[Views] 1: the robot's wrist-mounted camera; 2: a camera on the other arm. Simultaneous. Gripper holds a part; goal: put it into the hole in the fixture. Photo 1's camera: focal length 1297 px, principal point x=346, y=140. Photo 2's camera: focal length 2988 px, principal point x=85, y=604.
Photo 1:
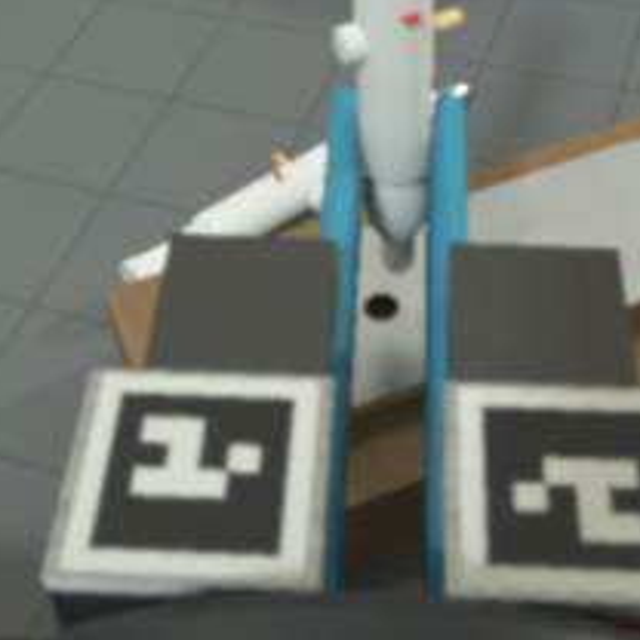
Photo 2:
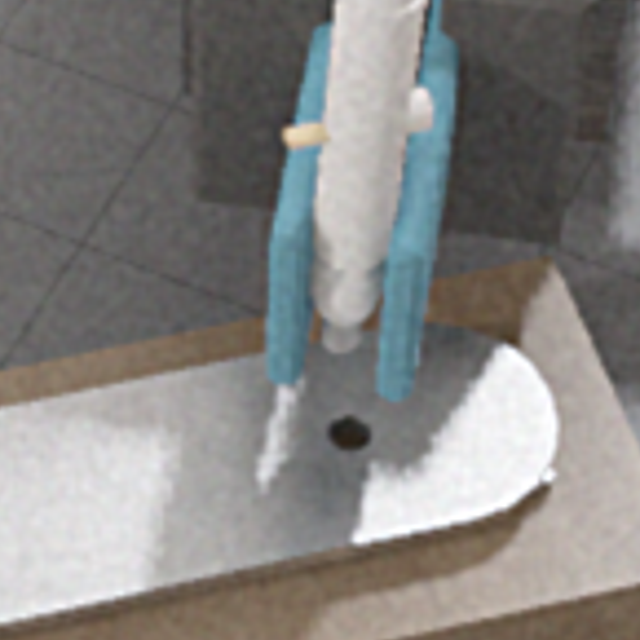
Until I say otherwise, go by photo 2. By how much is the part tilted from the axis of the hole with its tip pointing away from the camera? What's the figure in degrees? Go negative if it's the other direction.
1
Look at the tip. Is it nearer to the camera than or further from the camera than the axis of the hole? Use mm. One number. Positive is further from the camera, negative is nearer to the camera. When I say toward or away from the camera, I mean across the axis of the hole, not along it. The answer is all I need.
2.7
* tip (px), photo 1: x=398, y=265
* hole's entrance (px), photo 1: x=381, y=306
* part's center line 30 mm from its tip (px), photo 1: x=393, y=26
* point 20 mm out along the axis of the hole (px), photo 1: x=378, y=174
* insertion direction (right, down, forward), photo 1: [0.03, 0.74, 0.67]
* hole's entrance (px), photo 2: x=350, y=433
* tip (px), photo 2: x=339, y=342
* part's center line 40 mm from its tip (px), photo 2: x=377, y=30
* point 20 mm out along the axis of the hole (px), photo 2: x=366, y=292
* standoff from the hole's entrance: 9.5 mm
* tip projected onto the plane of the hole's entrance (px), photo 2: x=332, y=407
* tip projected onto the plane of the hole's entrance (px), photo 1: x=399, y=325
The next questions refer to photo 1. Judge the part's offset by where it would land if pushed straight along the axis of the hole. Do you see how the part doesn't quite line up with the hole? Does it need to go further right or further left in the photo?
It needs to go further left.
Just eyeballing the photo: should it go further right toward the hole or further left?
It should go further left.
